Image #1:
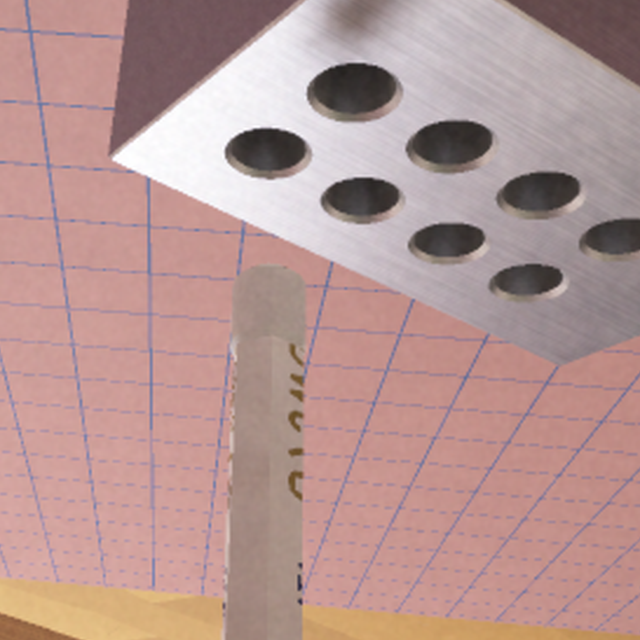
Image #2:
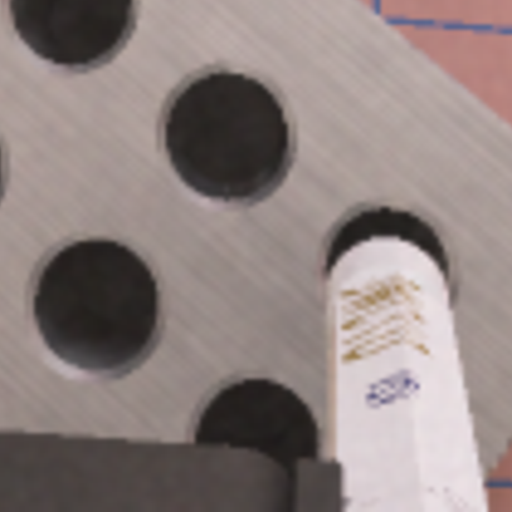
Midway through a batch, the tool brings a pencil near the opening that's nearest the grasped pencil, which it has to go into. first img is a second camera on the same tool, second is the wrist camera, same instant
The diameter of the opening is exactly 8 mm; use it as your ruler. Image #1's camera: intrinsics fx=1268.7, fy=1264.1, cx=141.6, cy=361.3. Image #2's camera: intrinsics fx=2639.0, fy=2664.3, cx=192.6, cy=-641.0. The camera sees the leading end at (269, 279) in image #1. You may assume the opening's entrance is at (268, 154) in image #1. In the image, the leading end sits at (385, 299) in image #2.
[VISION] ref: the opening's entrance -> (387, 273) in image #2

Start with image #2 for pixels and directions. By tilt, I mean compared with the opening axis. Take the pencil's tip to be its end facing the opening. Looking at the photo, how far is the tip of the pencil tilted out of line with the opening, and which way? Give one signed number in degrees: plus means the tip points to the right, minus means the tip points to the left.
2.0°
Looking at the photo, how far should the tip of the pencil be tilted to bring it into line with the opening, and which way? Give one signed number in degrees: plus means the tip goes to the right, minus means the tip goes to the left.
-2.0°
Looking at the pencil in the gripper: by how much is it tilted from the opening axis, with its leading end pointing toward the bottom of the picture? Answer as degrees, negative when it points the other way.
-8.3
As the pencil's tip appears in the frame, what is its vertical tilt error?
Tip tilted up
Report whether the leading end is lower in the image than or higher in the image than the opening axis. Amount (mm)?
0.5 mm lower
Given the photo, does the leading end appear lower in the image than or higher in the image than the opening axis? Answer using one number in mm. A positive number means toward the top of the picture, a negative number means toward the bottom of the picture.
-0.5
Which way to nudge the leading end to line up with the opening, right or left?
right
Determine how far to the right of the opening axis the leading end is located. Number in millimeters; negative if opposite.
-0.9
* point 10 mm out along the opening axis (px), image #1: (263, 235)
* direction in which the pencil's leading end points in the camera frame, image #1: [0.07, -0.82, 0.56]
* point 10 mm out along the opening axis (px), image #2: (396, 284)
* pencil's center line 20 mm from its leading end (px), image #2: (393, 387)
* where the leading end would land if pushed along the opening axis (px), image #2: (373, 282)
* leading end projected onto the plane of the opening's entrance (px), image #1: (277, 151)
